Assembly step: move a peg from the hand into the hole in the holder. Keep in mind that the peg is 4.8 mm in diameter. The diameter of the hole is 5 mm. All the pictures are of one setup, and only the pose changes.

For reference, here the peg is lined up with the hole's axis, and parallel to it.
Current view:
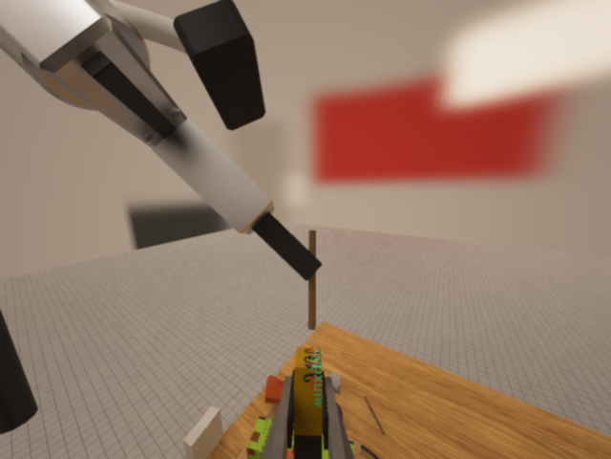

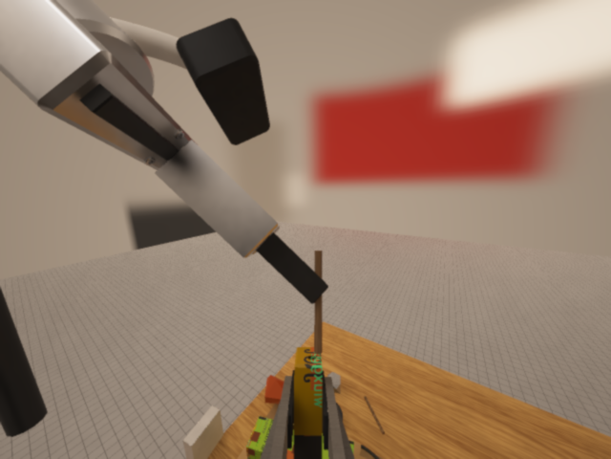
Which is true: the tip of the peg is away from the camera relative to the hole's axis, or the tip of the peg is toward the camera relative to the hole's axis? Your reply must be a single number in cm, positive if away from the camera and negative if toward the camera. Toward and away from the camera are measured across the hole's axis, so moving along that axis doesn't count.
-0.3
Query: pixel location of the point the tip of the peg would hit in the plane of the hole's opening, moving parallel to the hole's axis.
(318, 360)
